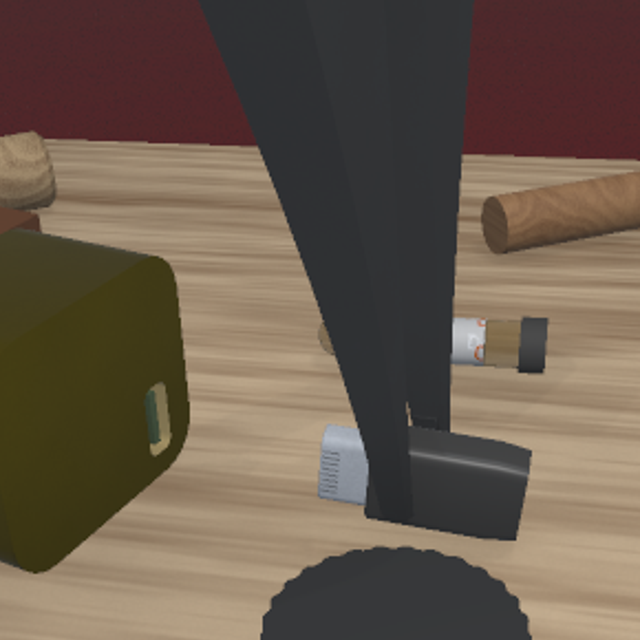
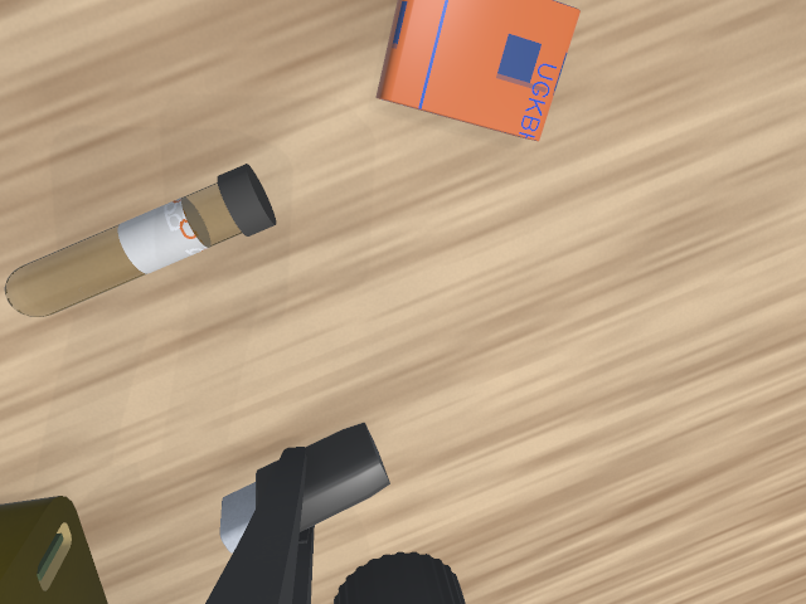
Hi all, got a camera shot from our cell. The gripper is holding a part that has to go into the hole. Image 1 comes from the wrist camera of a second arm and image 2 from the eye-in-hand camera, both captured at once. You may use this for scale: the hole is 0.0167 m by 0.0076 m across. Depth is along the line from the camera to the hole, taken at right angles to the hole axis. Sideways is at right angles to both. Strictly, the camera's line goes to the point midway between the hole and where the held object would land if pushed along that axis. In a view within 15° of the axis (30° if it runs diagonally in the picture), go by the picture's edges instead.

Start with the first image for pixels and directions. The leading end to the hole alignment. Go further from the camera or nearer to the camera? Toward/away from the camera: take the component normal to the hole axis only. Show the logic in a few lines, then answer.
The first image: leading end at (322, 461), hole at (158, 419)
The second image: leading end at (226, 524), hole at (55, 555)
Let g be the gap along the axis, d the offset away from the first image's camera, and s the offset downward in the first image
s ≈ -0.8 mm
In the first image it looks 34.6 mm out along the axis: 0.84 g + 0.54 d = 34.6
In the second image it looks -1.0 mm across the axis (down is positive): -1.0 d - 0.07 s = -1.0
Solving: g = 40.5 mm, d = 1.1 mm
Final answer: Nearer
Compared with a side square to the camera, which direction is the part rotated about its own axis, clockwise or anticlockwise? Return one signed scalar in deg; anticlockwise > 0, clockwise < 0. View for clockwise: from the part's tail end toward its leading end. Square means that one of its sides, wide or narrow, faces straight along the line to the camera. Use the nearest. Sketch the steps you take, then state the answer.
Across its leading end, its midline runs from (320, 492) to (325, 428)
Square to the camera, that would run from (316, 499) to (329, 422)
So it's rolled about 35° anticlockwise
Final answer: +35
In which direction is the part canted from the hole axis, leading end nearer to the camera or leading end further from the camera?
Nearer
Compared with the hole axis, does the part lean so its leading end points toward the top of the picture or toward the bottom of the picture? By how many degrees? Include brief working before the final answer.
Leading end at (322, 461)
30 mm back along its center line: (468, 486)
If it were straight, that would be at (457, 498)
The difference has a component of 15.0 px toward the top of the picture
At about 5.05 px/mm, that's 15.0 / 5.05 = 3.0 mm
Its tail end leans asin(3.0 / 30) = 6° that way, so its leading end points toward the bottom of the picture
Final answer: Down, 6°
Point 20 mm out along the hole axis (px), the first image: (234, 440)
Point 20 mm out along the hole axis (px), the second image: (142, 541)
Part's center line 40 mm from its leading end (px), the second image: (372, 454)
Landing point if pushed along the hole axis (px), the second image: (53, 551)
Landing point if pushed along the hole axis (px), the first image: (161, 416)
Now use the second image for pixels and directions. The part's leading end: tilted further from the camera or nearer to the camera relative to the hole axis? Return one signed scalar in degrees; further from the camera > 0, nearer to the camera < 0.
+7
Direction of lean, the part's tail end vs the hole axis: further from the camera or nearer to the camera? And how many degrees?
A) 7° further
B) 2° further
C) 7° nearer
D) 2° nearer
C
